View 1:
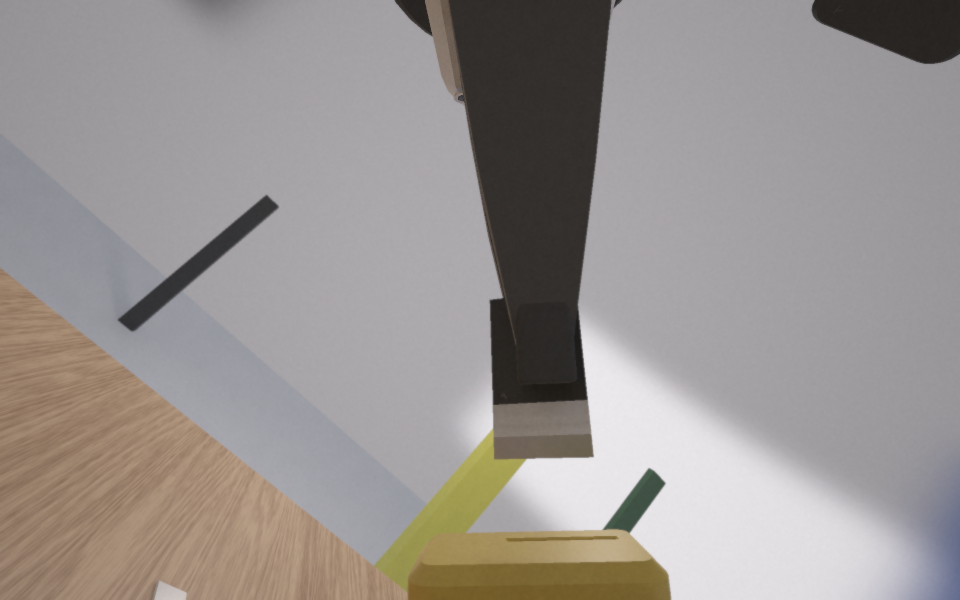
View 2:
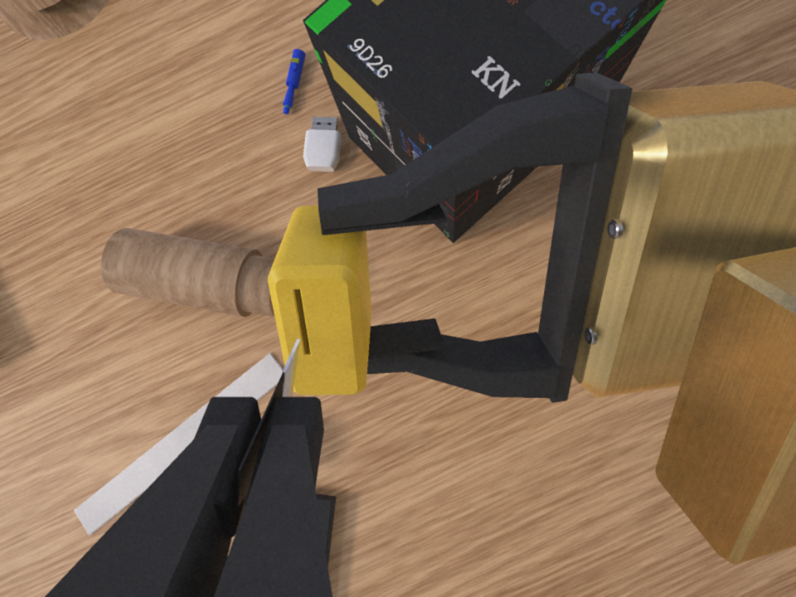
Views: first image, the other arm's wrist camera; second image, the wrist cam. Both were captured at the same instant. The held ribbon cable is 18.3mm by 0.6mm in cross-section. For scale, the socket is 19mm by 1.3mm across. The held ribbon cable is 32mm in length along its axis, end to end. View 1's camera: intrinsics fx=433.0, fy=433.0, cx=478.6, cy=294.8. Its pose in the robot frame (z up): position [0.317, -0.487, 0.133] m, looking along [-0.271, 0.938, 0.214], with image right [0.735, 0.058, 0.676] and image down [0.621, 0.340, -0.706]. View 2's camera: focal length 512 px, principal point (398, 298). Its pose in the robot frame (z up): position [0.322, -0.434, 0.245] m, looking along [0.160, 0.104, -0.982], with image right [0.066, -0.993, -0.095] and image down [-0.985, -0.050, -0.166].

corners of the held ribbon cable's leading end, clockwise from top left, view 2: (297, 339), (300, 340), (292, 399), (289, 399)
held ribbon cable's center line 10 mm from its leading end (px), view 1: (539, 402)
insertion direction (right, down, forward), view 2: [0.00, -0.57, 0.82]
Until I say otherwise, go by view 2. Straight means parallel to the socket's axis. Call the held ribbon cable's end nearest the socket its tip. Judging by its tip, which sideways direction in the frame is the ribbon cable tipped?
Right
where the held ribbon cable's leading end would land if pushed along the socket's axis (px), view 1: (547, 538)
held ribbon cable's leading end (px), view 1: (542, 458)
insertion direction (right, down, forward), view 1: [0.03, 0.97, -0.23]
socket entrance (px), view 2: (302, 324)
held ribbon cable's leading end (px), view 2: (294, 371)
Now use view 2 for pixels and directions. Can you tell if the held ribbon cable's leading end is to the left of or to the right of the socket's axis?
right
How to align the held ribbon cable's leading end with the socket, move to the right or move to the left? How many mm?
0.8 mm left
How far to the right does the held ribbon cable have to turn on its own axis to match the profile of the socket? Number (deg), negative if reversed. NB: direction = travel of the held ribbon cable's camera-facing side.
-14
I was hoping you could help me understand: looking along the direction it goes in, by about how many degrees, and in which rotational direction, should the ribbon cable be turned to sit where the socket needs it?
14° counterclockwise
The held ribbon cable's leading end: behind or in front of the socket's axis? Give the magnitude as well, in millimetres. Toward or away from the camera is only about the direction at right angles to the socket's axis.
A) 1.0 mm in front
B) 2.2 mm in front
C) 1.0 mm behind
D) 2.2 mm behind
D
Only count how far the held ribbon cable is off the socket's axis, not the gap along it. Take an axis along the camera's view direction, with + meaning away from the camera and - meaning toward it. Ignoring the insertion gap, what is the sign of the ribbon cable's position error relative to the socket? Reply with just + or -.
+
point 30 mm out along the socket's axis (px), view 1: (549, 366)
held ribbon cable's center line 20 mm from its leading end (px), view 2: (262, 445)
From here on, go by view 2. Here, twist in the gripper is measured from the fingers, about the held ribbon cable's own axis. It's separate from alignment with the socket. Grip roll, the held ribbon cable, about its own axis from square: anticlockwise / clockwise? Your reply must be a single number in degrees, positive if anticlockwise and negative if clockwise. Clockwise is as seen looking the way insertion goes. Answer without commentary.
-12
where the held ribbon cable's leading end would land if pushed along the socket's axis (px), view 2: (303, 332)
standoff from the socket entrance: 13.4 mm
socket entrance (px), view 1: (561, 538)
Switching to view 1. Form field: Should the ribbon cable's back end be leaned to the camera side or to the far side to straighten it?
The back end should be leaned 7° to the camera side.
